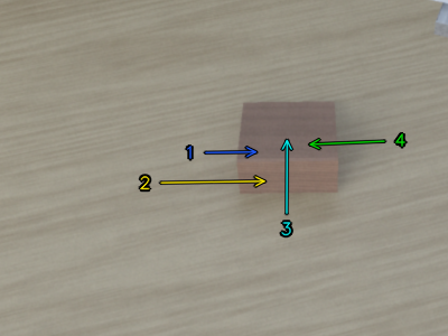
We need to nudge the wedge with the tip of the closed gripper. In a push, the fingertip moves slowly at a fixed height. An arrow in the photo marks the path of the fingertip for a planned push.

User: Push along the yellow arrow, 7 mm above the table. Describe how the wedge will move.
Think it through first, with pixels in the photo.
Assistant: The push goes from [160, 182] to [264, 181].
In the photo, it goes mostly right.
The center of mass is at [288, 148].
The push's line passes below the center of mass.
Pushing right, below the center of mass, turns it counterclockwise.
Answer: It slides, and turns counterclockwise by about 15° (seen from above).
